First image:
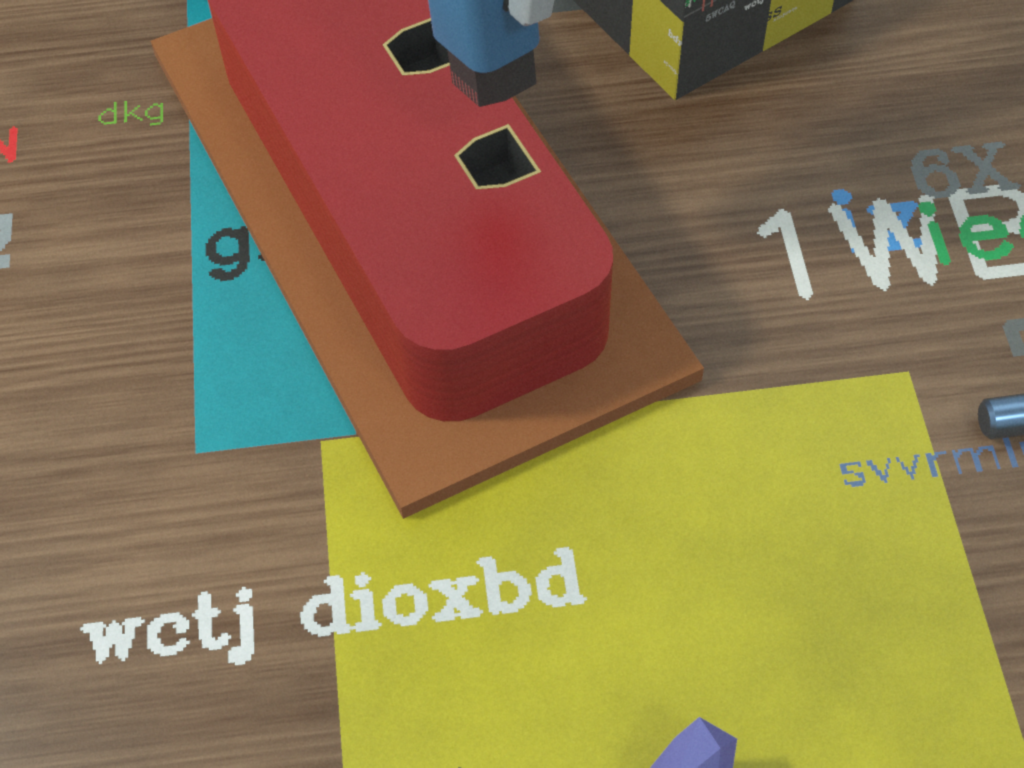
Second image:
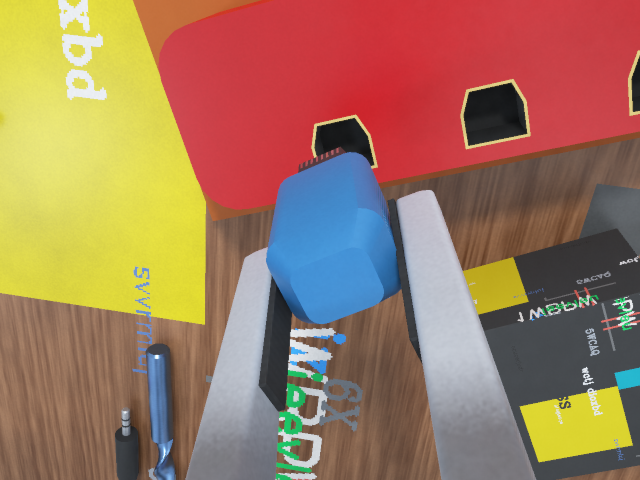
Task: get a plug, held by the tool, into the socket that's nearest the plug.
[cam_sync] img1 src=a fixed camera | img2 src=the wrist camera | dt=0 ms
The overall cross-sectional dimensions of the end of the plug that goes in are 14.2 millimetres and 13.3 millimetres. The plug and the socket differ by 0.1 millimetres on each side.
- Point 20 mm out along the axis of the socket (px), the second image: x=334, y=173

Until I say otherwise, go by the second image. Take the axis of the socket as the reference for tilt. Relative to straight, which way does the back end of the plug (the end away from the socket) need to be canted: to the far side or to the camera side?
Far side

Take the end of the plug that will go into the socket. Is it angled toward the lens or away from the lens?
Away from the lens

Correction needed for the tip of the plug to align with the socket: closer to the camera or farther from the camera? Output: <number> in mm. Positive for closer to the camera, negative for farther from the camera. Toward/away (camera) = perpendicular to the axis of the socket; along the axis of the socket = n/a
0
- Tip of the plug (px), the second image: x=331, y=181

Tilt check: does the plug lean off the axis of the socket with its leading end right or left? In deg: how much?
Left, 6°

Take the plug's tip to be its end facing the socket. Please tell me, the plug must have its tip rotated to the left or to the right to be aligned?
To the right.

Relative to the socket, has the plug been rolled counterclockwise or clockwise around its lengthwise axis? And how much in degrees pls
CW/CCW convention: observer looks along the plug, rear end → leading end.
Counterclockwise, 9°

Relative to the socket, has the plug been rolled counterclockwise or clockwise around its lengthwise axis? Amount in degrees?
Counterclockwise, 9°
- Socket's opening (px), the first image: x=495, y=160
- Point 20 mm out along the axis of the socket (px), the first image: x=492, y=99
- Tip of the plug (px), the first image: x=491, y=82
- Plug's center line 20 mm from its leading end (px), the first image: x=482, y=5
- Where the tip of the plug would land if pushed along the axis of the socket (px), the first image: x=495, y=160
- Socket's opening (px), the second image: x=342, y=146
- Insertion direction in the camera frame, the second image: [0.13, -0.44, 0.89]
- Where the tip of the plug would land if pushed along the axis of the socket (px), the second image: x=341, y=146
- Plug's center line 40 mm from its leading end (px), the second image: x=335, y=261

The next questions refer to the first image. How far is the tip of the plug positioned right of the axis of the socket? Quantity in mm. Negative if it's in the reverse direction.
0
